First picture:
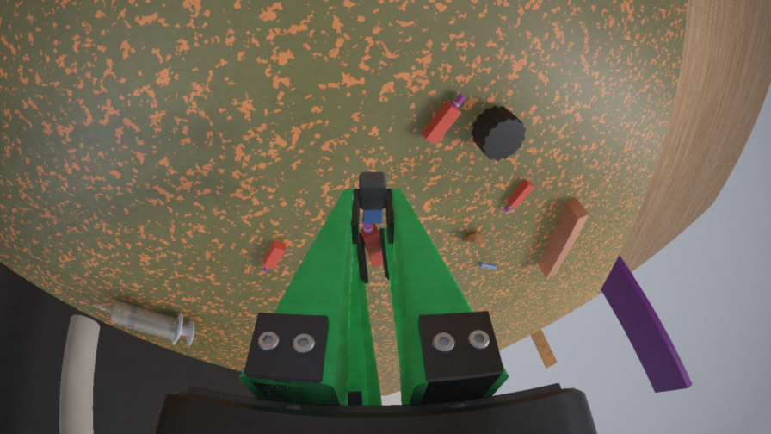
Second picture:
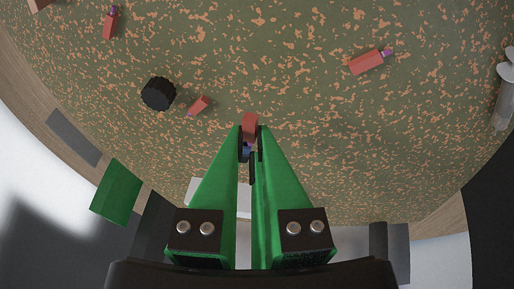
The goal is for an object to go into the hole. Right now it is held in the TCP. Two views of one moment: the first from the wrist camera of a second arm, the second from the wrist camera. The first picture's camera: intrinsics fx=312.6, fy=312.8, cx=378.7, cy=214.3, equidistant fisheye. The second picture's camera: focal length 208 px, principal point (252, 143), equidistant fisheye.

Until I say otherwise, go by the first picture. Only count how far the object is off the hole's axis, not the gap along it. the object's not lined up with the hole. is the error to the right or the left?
to the left

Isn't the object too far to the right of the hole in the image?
No

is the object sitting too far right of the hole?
no

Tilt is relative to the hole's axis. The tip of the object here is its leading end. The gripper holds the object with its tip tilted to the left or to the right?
The tip is tilted to the left.

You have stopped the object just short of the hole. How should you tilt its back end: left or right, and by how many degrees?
Left, 11°
